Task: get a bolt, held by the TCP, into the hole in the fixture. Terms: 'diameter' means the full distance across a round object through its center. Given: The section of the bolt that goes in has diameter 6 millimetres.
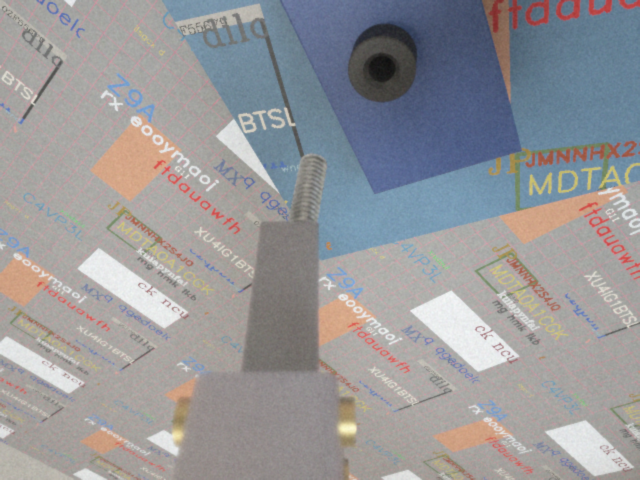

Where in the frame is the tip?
(313, 162)
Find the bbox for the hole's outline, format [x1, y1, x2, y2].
[367, 57, 395, 84]
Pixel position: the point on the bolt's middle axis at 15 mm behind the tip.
(303, 217)
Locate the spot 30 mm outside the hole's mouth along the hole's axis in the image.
(370, 127)
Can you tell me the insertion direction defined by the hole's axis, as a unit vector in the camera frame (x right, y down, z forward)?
[0.16, -0.64, 0.75]
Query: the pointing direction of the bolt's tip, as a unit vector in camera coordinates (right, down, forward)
[0.13, -0.81, 0.58]
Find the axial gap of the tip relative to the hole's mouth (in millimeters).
35.2 mm
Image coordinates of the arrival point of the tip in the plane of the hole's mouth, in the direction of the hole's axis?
(336, 92)
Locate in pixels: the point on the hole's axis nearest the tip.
(368, 139)
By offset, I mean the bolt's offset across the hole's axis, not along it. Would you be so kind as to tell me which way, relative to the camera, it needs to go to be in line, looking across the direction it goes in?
Toward the camera
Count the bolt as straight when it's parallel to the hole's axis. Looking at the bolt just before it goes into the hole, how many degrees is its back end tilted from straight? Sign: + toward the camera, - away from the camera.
-14°
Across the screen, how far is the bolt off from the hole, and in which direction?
9.8 mm to the left
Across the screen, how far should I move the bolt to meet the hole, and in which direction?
9.8 mm to the right
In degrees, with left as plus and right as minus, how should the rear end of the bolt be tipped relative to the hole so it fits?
+4°
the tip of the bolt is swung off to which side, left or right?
left
